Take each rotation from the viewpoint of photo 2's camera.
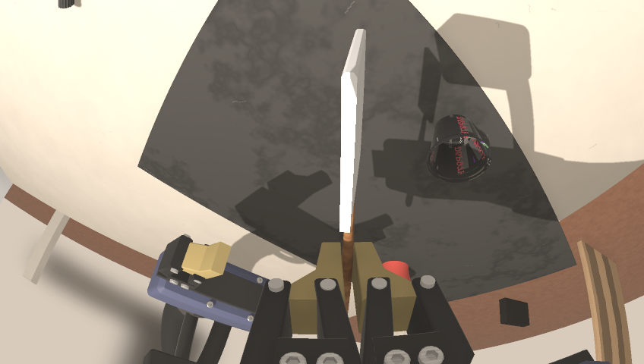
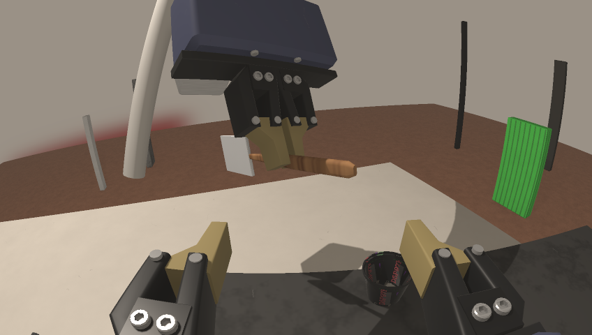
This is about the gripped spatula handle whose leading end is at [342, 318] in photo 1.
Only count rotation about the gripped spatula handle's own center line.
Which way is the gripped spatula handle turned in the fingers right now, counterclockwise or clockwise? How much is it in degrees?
counterclockwise, 10°
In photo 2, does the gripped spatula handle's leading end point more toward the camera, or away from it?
toward
